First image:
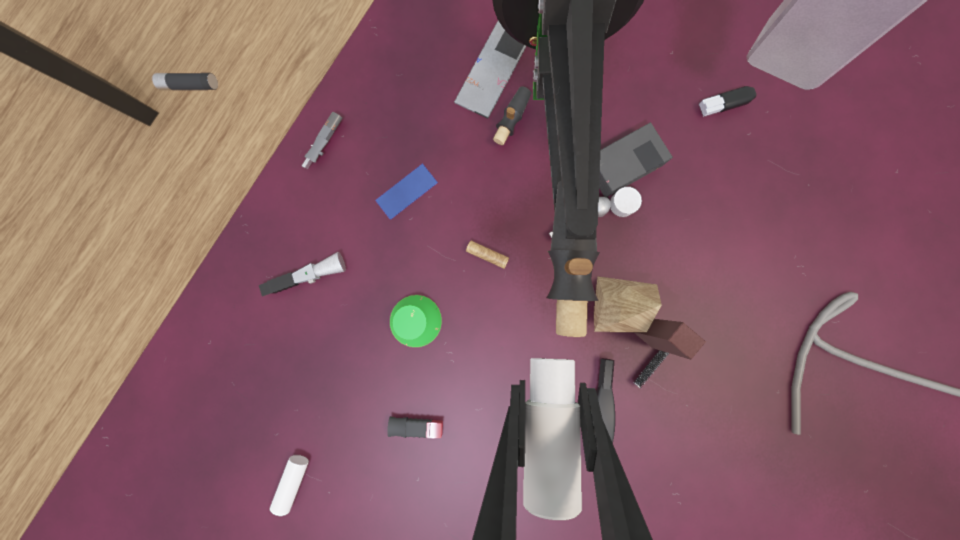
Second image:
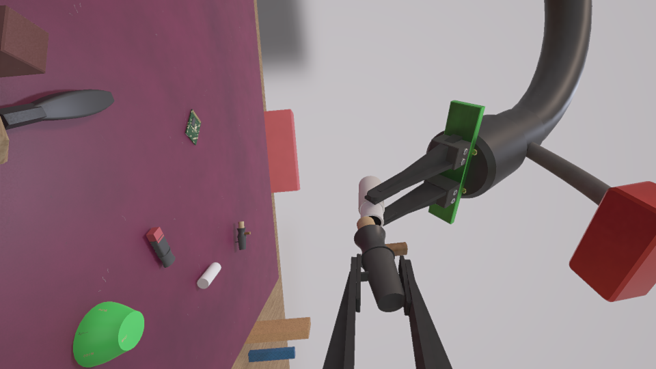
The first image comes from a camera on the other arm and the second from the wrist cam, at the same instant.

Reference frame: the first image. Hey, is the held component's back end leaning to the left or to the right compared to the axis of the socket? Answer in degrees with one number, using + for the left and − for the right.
-2.1
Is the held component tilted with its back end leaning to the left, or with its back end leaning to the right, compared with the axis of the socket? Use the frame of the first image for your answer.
right
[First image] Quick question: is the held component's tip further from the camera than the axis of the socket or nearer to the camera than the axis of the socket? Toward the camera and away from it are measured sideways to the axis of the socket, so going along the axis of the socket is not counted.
further
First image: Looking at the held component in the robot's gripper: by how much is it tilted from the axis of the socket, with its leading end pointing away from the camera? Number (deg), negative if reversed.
11.4
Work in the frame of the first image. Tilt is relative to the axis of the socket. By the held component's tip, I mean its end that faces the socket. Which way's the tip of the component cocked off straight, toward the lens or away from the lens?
Away
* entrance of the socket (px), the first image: [552, 359]
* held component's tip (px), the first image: [570, 334]
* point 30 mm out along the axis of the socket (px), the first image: [552, 266]
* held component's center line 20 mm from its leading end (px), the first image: [572, 273]
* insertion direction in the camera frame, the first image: [-0.04, 0.97, -0.22]
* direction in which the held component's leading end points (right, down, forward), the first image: [-0.04, 1.00, -0.02]
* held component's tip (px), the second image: [365, 223]
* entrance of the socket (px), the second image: [372, 222]
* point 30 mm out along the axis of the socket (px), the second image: [373, 261]
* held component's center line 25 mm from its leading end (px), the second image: [376, 256]
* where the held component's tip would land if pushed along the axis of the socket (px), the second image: [365, 214]
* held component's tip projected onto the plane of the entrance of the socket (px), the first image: [571, 359]
